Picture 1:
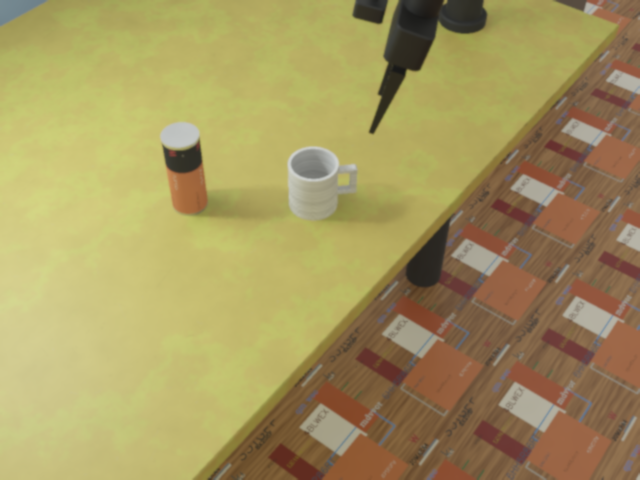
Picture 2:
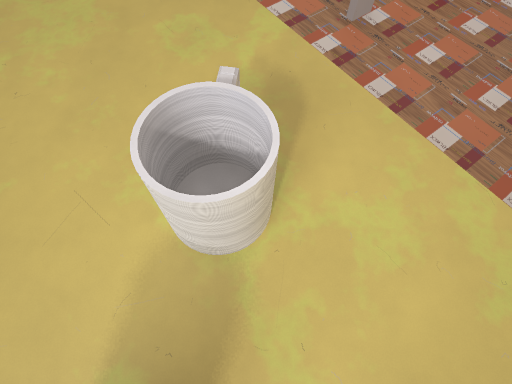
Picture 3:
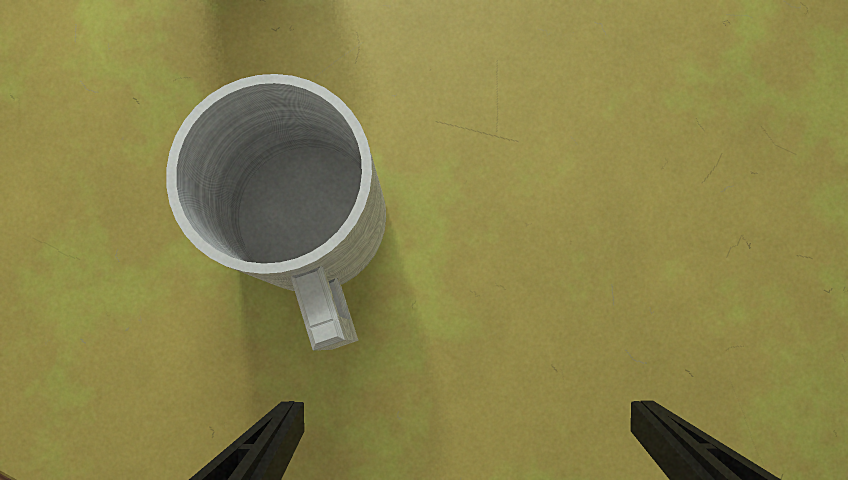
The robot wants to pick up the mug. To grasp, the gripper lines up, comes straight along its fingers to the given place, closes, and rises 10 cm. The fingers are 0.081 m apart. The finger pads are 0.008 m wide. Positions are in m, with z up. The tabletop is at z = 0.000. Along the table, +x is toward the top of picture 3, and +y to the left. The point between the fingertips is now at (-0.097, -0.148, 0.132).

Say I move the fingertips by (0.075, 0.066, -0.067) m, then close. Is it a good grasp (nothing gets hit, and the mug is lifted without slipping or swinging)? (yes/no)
yes

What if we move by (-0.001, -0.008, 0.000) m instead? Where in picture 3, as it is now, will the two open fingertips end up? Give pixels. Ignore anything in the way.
(334, 420) and (660, 419)

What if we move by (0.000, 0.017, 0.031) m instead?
(190, 433) and (593, 433)
